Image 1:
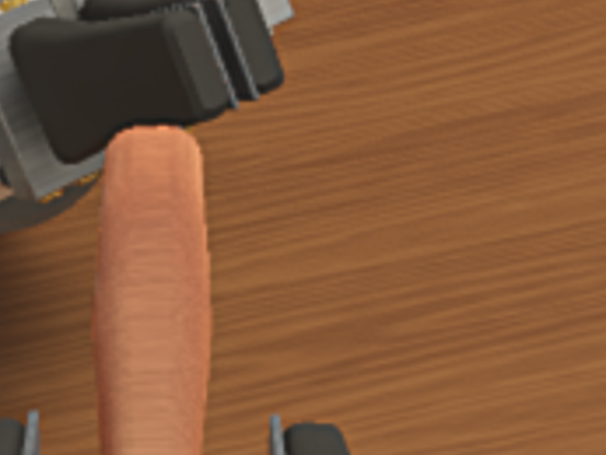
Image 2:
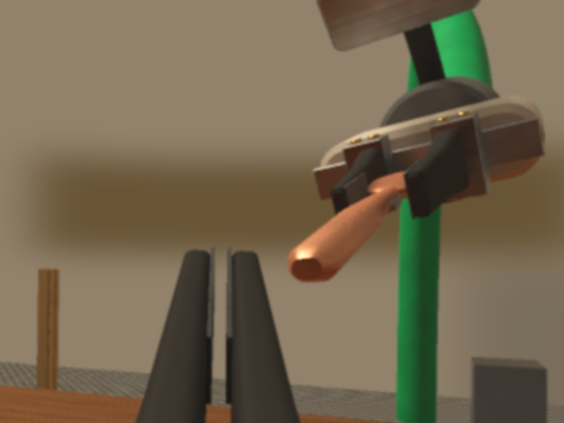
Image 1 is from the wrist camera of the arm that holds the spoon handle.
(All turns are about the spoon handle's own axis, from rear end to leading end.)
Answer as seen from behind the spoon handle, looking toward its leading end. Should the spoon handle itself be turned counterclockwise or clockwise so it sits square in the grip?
Clockwise

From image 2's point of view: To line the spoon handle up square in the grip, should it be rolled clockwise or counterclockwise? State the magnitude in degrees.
Counterclockwise, 3°
